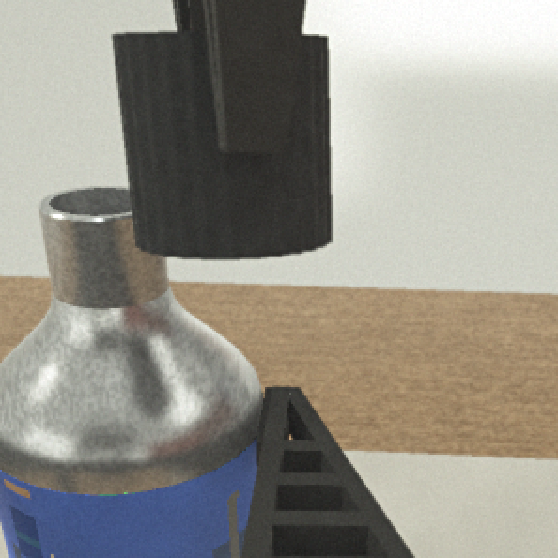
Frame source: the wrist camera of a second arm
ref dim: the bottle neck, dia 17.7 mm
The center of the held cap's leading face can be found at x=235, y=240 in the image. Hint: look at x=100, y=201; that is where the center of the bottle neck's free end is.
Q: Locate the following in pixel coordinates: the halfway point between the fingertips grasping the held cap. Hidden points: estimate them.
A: x=232, y=139

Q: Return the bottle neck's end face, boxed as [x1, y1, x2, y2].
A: [37, 185, 161, 218]

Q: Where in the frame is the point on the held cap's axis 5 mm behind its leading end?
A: x=233, y=199

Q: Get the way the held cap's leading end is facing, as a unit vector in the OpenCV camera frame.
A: [0.00, 0.91, 0.41]

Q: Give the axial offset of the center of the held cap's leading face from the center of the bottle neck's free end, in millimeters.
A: 2.6

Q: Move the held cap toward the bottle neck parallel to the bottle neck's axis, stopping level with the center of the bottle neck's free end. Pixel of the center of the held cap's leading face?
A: x=236, y=261

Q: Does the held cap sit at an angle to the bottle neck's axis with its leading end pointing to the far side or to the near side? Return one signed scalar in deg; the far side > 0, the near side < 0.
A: -8.2

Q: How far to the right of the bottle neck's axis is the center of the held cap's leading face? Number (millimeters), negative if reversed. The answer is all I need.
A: 17.4

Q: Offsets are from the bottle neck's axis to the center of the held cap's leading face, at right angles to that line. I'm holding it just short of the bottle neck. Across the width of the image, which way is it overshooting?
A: To the right.

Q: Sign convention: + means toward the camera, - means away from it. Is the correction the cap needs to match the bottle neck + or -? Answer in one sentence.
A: The correction is -.

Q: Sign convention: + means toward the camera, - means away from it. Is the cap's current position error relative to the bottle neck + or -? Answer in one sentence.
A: The error is +.
